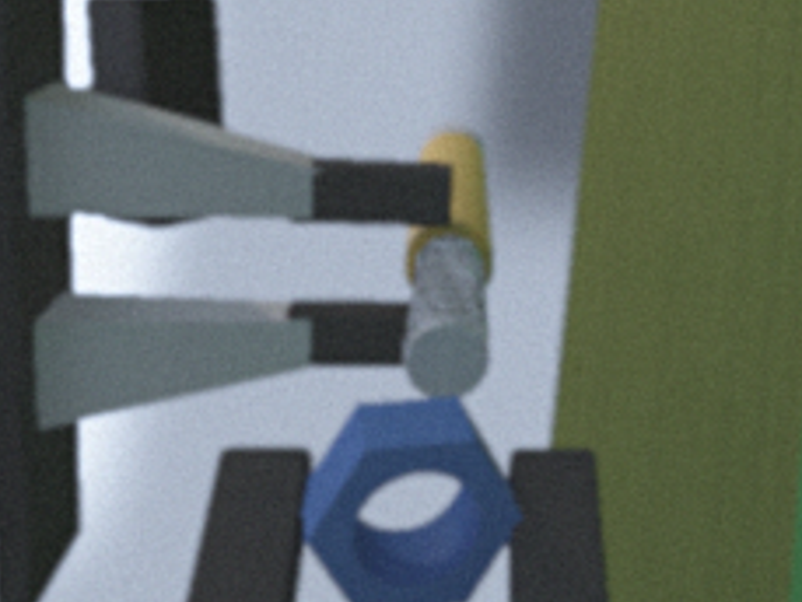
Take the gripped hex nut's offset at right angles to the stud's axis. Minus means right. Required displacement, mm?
-4.2 mm
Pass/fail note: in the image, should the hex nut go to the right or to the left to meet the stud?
To the right
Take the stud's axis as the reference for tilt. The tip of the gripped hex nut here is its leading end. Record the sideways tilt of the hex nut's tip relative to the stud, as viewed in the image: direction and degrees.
Left, 10.1°
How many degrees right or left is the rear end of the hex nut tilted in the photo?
10.1° right.
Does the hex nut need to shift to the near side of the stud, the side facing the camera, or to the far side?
near
